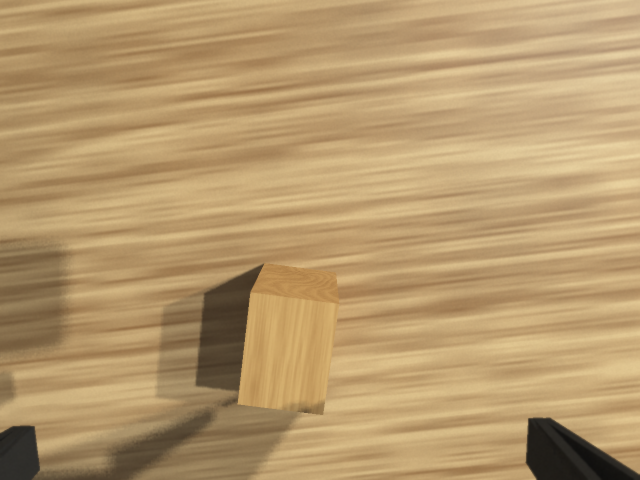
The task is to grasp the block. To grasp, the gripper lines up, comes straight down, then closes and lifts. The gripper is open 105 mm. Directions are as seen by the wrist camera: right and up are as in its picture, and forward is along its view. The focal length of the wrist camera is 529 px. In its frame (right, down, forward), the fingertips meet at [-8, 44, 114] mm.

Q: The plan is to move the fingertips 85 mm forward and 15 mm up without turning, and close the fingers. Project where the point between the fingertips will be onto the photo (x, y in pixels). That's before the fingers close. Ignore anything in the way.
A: [297, 317]

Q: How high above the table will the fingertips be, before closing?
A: 9 mm

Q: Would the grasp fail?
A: No.

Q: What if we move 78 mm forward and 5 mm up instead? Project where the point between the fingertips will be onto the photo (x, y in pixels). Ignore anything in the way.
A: [297, 347]

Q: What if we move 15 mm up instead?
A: [281, 374]

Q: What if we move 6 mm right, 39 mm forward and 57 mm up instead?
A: [310, 194]
